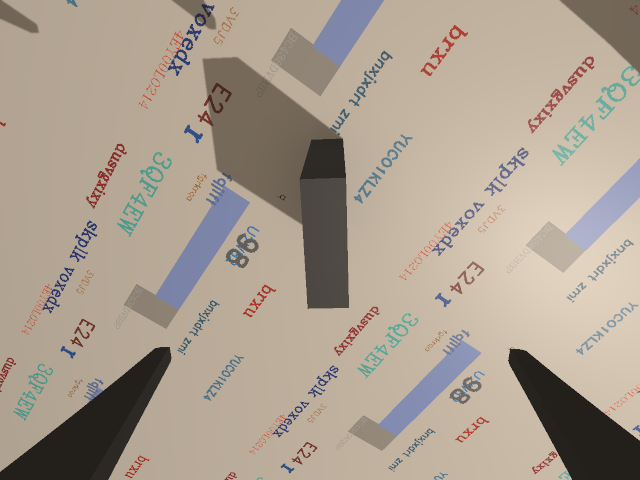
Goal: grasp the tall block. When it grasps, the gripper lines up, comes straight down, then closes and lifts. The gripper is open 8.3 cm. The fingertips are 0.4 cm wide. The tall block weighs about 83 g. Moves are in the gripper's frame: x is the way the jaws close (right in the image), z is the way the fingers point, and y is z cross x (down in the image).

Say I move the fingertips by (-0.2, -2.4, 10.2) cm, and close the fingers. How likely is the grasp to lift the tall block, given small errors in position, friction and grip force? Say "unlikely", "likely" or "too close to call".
too close to call
